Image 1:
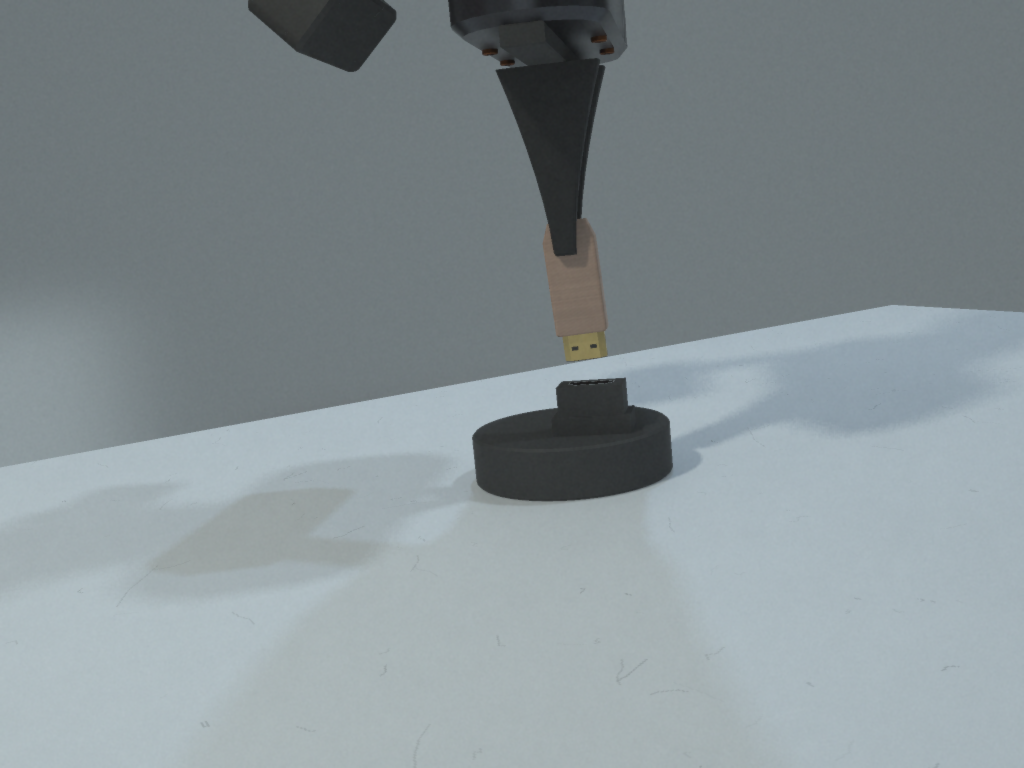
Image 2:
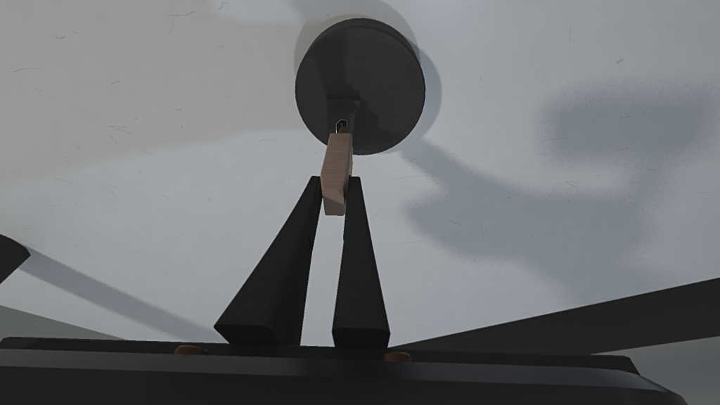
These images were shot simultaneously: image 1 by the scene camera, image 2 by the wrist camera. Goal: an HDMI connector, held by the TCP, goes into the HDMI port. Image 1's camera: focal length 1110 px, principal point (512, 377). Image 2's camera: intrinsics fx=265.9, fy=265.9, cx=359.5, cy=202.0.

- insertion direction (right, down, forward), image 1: [0.09, 0.98, 0.17]
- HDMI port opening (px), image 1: (591, 382)
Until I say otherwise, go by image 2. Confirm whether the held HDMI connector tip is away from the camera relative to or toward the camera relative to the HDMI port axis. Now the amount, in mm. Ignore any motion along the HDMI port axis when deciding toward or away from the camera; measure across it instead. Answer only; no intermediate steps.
1.2 mm toward
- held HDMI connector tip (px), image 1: (586, 358)
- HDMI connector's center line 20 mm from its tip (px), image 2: (339, 162)
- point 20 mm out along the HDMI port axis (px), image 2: (338, 156)
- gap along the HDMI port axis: 8.0 mm
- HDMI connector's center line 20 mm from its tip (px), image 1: (578, 299)
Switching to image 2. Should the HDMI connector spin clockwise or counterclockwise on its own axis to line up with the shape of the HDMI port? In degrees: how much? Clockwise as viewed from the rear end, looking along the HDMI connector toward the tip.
2.7° clockwise
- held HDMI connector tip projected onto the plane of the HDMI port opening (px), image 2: (344, 131)
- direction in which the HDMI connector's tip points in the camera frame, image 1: [0.15, 0.98, 0.15]
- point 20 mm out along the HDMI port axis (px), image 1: (586, 323)
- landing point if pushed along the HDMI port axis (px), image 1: (588, 382)
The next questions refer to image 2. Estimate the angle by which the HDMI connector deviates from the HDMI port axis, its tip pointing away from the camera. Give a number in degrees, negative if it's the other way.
3.5
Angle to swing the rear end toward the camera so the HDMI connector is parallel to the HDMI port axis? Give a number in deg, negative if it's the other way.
-3.5
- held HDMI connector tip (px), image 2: (343, 140)
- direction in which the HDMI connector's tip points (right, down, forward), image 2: [0.03, -0.66, 0.75]
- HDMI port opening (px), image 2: (341, 133)
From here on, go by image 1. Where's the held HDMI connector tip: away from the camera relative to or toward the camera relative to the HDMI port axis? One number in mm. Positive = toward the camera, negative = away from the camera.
-1.5
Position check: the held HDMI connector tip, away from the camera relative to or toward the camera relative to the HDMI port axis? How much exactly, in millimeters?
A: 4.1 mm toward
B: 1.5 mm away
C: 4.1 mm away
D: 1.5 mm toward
B
